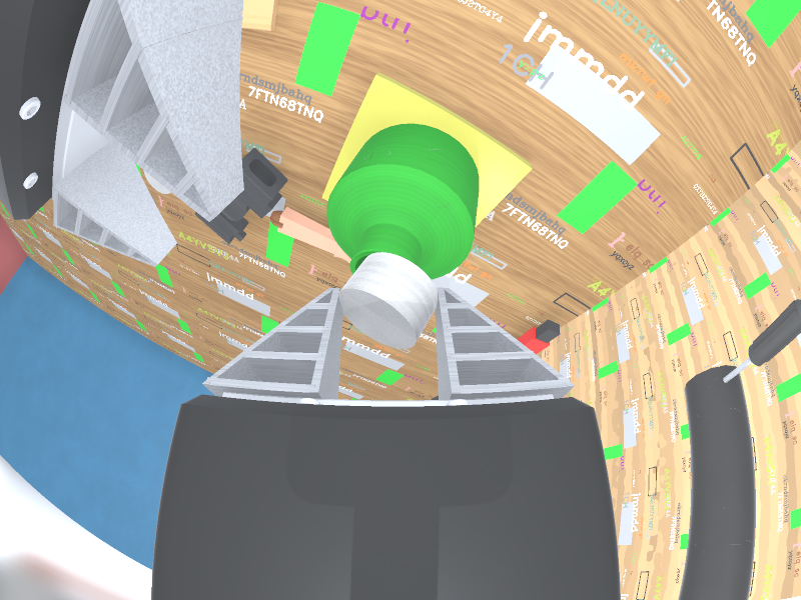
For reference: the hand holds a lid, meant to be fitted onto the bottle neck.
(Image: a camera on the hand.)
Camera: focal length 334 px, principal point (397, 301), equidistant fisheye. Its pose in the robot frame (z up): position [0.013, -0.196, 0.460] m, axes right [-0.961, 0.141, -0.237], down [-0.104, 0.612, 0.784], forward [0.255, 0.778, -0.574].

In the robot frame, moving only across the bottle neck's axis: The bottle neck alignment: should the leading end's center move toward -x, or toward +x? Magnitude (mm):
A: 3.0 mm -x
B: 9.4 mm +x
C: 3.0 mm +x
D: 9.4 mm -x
B
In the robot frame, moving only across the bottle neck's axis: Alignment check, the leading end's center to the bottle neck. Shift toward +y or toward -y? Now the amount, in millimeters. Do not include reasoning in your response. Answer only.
+y, 2.7 mm
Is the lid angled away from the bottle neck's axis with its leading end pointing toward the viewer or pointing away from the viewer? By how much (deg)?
toward, 5°
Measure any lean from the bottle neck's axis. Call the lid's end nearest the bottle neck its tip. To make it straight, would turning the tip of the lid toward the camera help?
No
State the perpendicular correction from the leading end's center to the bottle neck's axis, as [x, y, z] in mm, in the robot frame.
[9.4, 2.7, 0.0]
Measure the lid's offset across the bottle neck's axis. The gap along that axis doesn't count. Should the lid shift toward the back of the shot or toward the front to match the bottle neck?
Toward the back
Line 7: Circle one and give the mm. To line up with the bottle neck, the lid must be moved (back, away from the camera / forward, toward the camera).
Back, away from the camera, 5.9 mm
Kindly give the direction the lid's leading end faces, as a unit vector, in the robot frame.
[-0.26, 0.00, -0.97]
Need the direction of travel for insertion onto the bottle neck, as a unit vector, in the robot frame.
[0.00, 0.00, -1.00]
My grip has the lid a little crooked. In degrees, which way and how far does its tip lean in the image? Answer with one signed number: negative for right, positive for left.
-14°
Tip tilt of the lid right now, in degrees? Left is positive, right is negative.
-14°
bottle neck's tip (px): (381, 274)
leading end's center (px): (400, 284)
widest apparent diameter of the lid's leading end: 85 px
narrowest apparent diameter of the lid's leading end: 46 px
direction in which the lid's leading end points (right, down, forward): [0.48, -0.73, 0.49]
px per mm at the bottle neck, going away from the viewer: 1.6
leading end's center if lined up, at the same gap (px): (376, 286)
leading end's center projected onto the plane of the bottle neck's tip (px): (404, 271)
